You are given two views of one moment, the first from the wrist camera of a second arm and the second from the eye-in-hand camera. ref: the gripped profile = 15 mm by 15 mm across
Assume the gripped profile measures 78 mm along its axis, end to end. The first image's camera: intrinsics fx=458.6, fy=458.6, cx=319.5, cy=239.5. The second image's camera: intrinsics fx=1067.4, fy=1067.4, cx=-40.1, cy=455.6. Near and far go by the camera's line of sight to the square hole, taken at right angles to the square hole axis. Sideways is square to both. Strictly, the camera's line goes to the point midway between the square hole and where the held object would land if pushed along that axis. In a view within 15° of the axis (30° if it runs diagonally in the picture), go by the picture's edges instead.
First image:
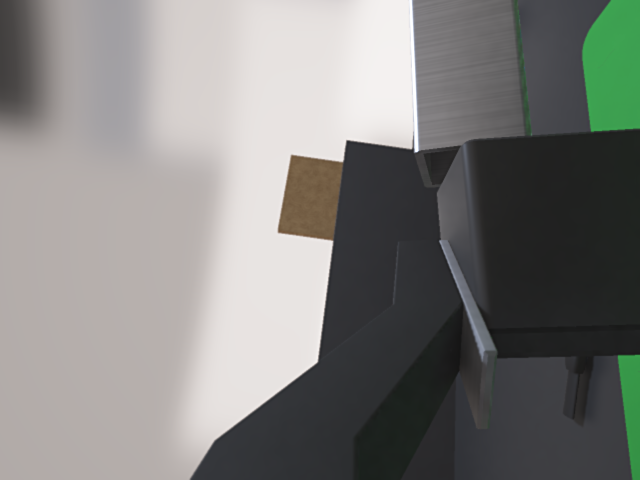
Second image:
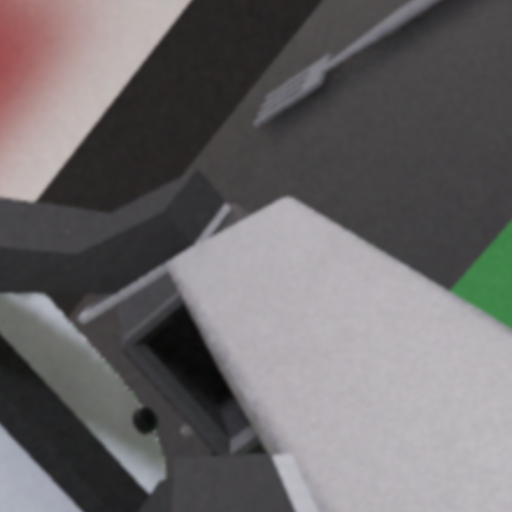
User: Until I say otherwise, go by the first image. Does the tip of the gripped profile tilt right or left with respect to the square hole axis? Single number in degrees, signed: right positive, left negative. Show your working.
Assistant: Tip at (471, 165)
20 mm back along its center line: (463, 47)
If it were straight, that would be at (459, 44)
The difference has a component of 3.5 px right
At about 6.85 px/mm, that's 3.5 / 6.85 = 0.5 mm
Its rear end leans asin(0.5 / 20) = 1° that way, so its tip points left
Final answer: -1

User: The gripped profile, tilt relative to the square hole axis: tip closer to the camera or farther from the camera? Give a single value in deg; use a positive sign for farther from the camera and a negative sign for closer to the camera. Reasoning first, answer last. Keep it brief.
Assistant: Tip at (471, 165)
20 mm back along its center line: (463, 47)
If it were straight, that would be at (459, 44)
The difference has a component of 3.7 px farther from the camera
At about 3.66 px/mm, that's 3.7 / 3.66 = 1.0 mm
Its rear end leans asin(1.0 / 20) = 3° that way, so its tip points closer to the camera
Final answer: -3

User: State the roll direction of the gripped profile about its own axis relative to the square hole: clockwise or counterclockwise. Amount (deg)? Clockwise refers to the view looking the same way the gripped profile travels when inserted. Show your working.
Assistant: Across its tip, its midline runs from (419, 171) to (527, 159)
Matched to the square hole, that would run from (419, 167) to (525, 164)
So it's rolled about 13° clockwise
Final answer: 13° clockwise

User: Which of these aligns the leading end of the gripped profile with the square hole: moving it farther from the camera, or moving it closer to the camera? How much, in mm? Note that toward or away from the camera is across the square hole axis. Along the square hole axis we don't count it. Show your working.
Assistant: The first image: tip at (471, 165), square hole at (526, 165)
The second image: tip at (257, 288), square hole at (243, 352)
Let g be the gap along the axis, d the offset away from the first image's camera, and s the offset to the right in the first image
s ≈ -7.0 mm
In the first image it looks 1.3 mm out along the axis: 0.95 g - 0.32 d - 0.02 s = 1.3
In the second image it looks 4.2 mm across the axis (right is positive): 1.0 d - 0.05 s = 4.2
Solving: g = 2.5 mm, d = 3.8 mm
Final answer: 3.8 mm closer

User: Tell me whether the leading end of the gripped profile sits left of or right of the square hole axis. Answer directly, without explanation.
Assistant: Left

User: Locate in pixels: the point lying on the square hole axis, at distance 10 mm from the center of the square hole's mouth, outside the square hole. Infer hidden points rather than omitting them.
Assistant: (517, 96)

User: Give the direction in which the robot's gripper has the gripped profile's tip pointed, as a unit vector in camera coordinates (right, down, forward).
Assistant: [-0.02, 0.97, -0.24]

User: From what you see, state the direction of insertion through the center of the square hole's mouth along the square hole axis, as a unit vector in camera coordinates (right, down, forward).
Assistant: [0.03, 0.98, -0.21]

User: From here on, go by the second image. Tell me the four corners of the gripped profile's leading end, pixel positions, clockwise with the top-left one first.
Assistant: (164, 263), (292, 192), (349, 313), (224, 377)

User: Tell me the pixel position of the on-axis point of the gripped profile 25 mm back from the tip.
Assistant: (313, 349)

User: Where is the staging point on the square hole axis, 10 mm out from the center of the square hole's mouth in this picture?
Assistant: (255, 377)

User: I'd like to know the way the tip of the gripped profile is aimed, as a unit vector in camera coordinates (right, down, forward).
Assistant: [0.06, -0.36, 0.93]

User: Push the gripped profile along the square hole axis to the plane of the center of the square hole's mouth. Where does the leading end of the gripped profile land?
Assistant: (254, 283)

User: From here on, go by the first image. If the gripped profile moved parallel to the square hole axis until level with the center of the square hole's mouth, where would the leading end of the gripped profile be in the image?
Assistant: (473, 182)

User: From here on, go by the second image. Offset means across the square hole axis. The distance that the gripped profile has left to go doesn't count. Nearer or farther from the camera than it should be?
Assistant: nearer

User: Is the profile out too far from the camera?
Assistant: No
